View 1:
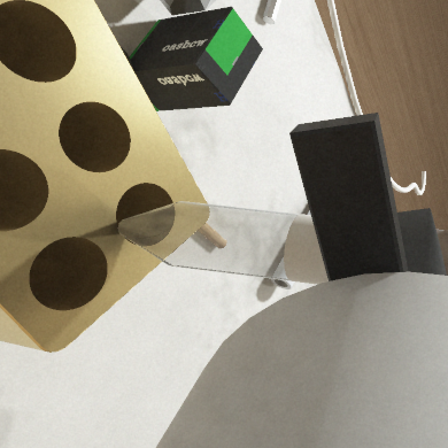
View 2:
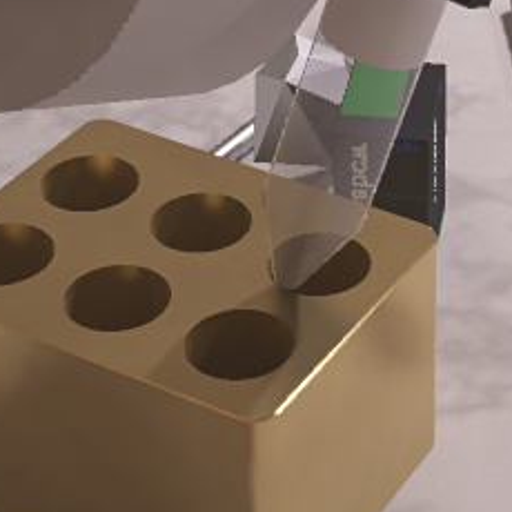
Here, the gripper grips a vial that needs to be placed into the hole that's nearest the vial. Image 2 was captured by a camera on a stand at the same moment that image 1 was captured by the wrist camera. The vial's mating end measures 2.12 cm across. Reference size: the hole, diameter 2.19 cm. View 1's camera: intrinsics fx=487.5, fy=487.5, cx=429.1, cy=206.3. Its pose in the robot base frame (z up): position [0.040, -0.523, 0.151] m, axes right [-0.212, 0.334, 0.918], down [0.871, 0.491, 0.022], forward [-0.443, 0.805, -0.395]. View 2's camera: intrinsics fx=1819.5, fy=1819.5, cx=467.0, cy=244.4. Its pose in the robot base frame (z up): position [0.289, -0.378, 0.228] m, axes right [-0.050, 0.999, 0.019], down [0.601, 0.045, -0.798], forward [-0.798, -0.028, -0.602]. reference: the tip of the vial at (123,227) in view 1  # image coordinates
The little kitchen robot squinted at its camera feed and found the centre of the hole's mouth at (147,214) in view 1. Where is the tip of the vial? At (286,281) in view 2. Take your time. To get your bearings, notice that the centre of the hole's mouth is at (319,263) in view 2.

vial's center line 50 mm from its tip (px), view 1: (270,244)
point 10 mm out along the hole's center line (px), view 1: (167,215)
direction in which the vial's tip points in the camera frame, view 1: [-0.99, -0.11, 0.09]
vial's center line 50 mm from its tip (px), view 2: (358,78)
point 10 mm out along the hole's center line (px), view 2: (317,225)
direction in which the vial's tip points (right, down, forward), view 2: [-0.33, 0.79, 0.52]
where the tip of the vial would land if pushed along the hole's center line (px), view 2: (286,285)
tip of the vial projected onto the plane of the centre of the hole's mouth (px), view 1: (121,227)
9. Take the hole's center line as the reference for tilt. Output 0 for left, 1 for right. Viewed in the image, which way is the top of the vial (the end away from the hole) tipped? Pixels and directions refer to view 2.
1
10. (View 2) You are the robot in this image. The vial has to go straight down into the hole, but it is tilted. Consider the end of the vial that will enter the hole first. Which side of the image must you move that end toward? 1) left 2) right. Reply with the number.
2
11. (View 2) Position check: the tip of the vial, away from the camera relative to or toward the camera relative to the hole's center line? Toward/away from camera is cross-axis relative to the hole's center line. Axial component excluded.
toward
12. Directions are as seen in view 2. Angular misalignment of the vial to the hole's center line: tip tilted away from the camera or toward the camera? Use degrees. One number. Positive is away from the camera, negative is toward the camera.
-2
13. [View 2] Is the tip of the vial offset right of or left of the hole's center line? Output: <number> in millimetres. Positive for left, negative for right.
7
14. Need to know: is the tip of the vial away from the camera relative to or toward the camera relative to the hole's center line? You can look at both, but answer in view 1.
toward
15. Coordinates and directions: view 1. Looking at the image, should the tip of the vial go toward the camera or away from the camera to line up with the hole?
away
